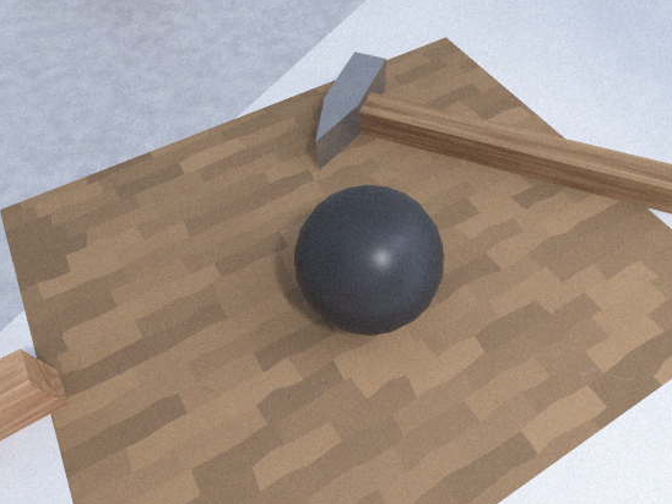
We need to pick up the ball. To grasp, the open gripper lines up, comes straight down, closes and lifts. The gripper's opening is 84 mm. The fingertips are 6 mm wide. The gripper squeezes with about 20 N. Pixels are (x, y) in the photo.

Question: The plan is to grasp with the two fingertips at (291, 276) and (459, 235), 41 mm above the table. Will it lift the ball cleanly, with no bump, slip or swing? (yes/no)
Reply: yes
